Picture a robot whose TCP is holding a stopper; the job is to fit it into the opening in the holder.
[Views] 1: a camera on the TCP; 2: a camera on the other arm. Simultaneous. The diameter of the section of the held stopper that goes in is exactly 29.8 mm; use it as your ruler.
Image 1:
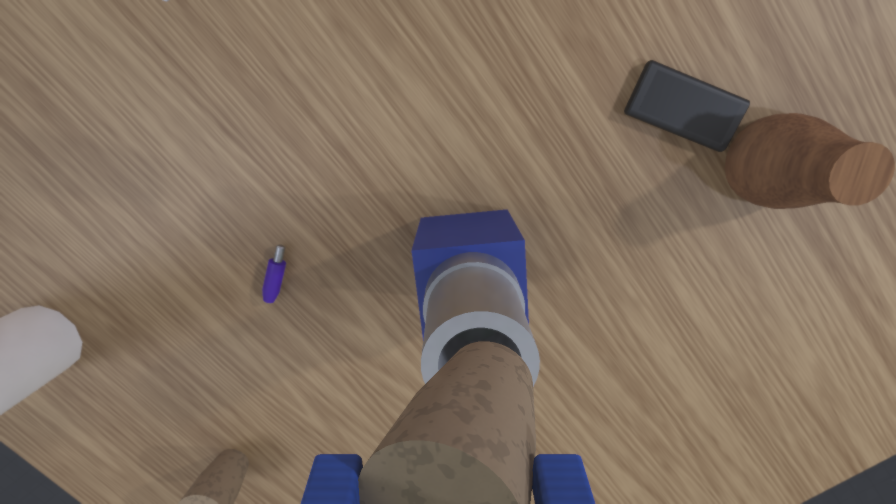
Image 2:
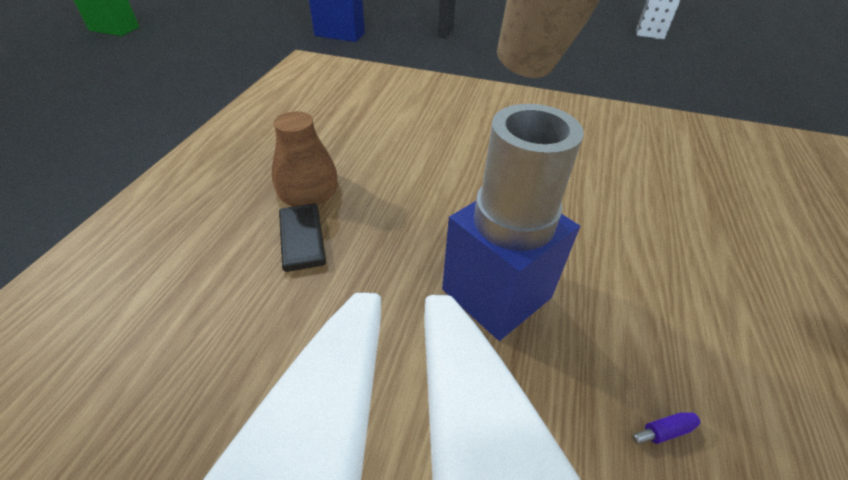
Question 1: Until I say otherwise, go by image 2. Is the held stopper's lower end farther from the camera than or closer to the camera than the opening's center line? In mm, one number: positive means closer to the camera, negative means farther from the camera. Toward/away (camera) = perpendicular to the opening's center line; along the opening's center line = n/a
14
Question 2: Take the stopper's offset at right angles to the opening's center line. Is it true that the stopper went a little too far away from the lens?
No
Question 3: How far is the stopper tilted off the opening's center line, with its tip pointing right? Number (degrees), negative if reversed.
-11.7
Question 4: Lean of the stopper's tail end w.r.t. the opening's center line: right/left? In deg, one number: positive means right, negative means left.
11.7
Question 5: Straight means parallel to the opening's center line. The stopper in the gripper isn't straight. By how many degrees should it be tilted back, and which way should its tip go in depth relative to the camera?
11.4°, tip toward the camera
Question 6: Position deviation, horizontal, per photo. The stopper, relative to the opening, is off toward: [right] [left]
Left
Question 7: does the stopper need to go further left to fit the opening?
no
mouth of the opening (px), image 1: (480, 365)
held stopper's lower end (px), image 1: (489, 380)
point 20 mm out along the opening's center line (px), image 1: (483, 399)
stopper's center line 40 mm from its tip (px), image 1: (446, 493)
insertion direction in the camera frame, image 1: [0.01, -0.30, 0.95]
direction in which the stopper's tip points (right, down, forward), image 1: [0.29, -0.27, 0.92]
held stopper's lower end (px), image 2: (525, 57)
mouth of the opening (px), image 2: (537, 126)
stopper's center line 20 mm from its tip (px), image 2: (546, 9)
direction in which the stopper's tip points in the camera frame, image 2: [-0.17, 0.49, 0.86]
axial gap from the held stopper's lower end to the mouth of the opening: 37 mm
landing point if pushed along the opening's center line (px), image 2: (509, 137)
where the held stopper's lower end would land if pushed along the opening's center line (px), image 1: (481, 320)
